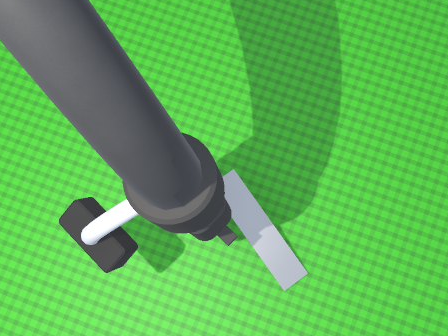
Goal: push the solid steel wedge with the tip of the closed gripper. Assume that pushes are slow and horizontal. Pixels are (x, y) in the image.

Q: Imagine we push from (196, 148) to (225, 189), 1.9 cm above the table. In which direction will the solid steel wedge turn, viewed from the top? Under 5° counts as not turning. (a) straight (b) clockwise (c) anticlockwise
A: a

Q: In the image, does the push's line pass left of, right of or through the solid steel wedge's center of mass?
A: Through it

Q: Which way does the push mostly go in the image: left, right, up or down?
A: down
